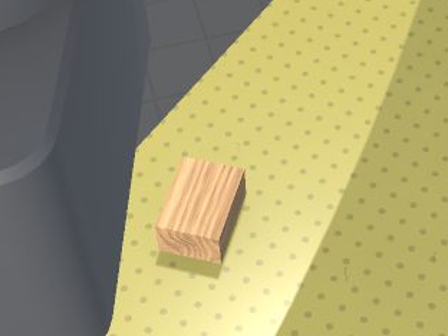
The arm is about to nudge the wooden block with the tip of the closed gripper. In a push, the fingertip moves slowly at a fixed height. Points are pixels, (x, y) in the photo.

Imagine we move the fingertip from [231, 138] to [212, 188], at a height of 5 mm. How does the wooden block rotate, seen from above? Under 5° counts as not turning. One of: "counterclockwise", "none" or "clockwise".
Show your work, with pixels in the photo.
In the photo, it goes mostly down.
The center of mass is at [202, 209]. Projected to the push's height, it's at [202, 214].
The push's line passes through the center of mass.
Pushing down, through the center of mass, slides it with almost no turn.
Answer: none
